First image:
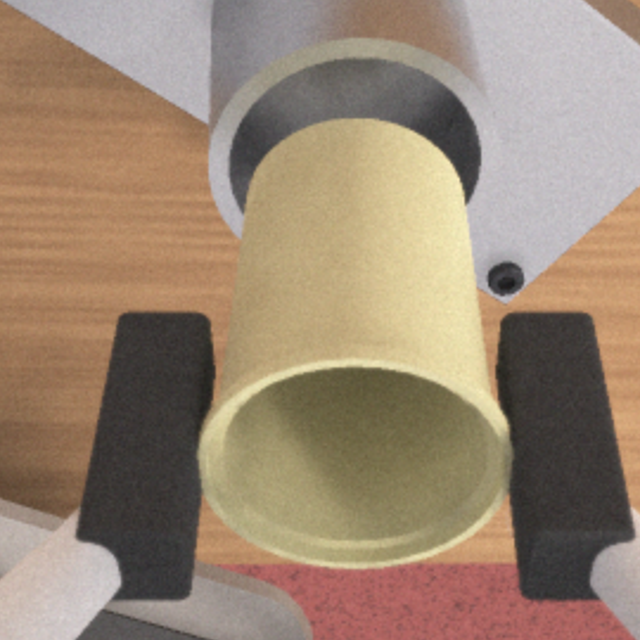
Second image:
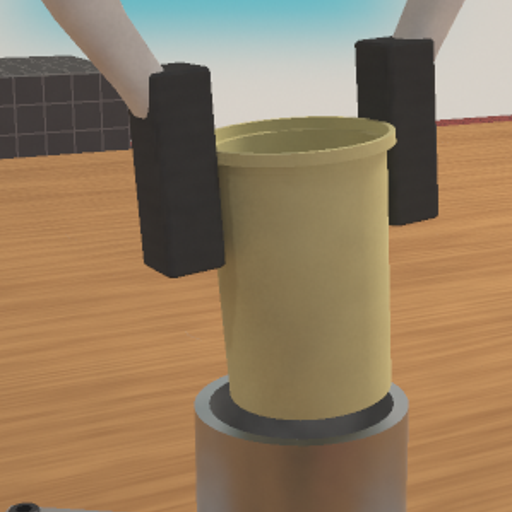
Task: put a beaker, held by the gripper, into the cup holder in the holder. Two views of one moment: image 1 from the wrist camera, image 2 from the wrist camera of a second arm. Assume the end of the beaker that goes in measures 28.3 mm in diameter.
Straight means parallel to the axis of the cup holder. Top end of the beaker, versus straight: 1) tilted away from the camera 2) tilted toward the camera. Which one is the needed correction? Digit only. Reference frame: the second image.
1
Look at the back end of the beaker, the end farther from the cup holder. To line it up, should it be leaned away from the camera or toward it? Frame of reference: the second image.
Away
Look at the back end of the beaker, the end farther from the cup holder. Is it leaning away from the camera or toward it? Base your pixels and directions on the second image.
Toward it
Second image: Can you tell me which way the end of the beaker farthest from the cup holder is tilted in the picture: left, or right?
Left
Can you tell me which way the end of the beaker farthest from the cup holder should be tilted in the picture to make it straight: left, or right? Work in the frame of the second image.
Right
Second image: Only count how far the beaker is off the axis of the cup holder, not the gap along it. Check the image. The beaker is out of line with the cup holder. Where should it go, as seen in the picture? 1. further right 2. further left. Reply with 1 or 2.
2
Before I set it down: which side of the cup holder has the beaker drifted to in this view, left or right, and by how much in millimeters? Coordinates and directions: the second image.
Right, 1.6 millimeters
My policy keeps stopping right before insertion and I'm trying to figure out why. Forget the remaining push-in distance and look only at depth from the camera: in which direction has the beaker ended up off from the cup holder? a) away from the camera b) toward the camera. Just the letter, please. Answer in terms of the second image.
b
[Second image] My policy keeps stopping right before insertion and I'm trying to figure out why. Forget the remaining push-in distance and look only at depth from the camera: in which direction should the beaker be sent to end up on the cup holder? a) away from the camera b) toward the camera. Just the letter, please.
a
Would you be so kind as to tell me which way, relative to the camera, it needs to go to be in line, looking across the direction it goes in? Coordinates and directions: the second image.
Away from the camera
